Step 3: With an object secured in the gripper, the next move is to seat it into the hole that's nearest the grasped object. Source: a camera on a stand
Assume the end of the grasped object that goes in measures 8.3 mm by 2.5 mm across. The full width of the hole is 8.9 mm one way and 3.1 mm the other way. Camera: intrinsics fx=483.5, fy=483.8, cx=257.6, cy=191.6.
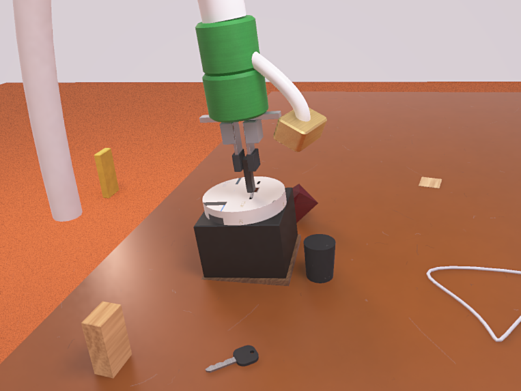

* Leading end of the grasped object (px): (252, 196)
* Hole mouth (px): (251, 197)
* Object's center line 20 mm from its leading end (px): (249, 179)
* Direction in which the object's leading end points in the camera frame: [0.14, 0.91, 0.40]
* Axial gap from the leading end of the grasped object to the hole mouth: 1.0 mm
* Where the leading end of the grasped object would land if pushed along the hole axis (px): (252, 197)
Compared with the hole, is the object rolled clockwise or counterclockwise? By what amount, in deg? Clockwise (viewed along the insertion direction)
Hard to tell from this view: somewhere between 35° clockwise and 28° counterclockwise. A closer look or another angle would help.
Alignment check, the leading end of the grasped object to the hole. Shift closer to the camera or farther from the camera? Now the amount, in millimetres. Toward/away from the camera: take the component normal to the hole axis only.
Can't tell exactly from this view: somewhere between 4.0 mm closer and 8.0 mm farther. A closer look or another angle would help.
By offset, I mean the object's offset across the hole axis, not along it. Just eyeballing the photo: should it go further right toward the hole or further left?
It should go further left.
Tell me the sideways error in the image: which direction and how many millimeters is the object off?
Right, 1.7 mm
